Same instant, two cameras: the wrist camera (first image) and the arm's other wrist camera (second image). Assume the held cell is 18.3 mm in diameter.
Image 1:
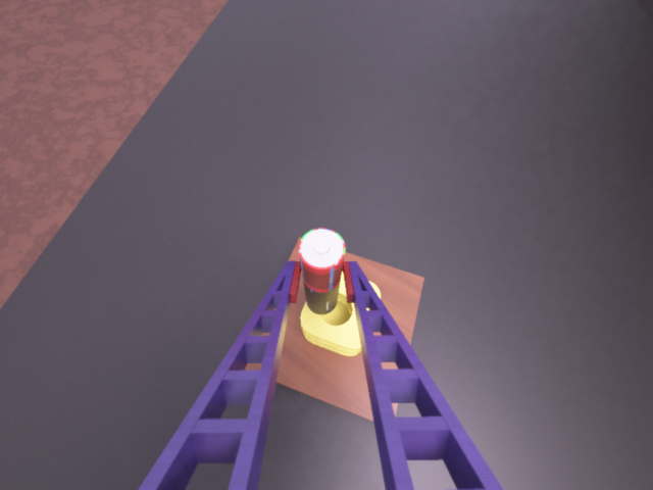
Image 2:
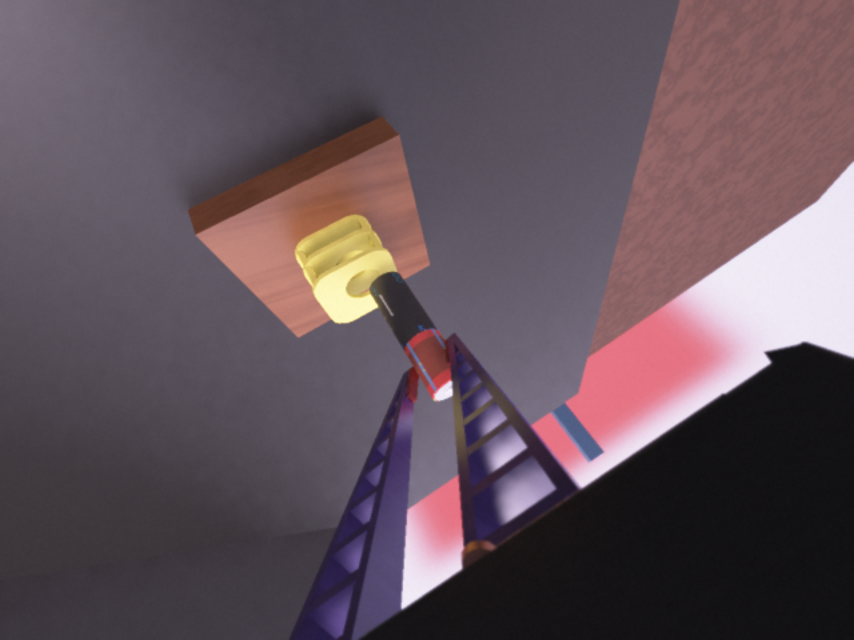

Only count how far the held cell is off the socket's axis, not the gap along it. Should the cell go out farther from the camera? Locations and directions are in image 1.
No
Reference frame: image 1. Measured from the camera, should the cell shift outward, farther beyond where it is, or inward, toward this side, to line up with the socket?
Inward
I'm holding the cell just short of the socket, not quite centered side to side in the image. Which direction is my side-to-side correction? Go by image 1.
Rightward.
